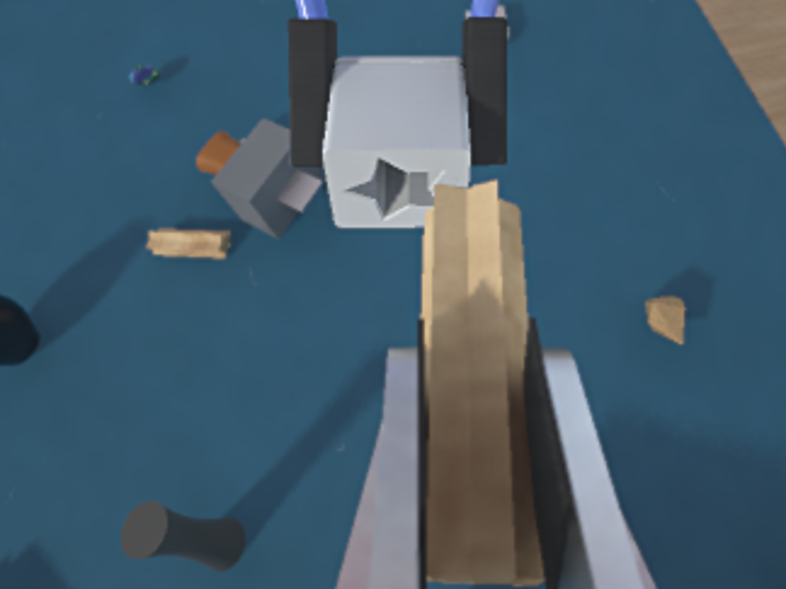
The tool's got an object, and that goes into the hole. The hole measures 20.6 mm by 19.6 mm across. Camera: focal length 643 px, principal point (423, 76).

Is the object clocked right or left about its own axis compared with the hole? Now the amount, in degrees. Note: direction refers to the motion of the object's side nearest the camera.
Left, 27°
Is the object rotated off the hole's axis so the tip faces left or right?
Right
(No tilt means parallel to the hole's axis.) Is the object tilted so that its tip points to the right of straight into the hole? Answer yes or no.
yes
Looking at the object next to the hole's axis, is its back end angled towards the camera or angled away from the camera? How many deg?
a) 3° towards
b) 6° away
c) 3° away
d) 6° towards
b
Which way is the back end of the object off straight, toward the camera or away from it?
Away from the camera, by 6°.
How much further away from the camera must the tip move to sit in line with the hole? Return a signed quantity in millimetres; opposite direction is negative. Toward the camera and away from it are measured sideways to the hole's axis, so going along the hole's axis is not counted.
15.4
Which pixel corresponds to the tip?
(469, 199)
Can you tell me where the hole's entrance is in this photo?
(398, 191)
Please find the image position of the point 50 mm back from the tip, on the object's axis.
(476, 568)
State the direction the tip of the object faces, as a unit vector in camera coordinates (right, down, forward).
[0.03, -0.78, 0.63]
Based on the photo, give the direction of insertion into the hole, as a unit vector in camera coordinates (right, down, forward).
[-0.01, -0.71, 0.71]
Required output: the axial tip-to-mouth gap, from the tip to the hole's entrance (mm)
12.7 mm
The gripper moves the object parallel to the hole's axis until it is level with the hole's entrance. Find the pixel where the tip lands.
(465, 141)
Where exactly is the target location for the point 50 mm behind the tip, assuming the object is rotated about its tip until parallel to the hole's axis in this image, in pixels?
(495, 564)
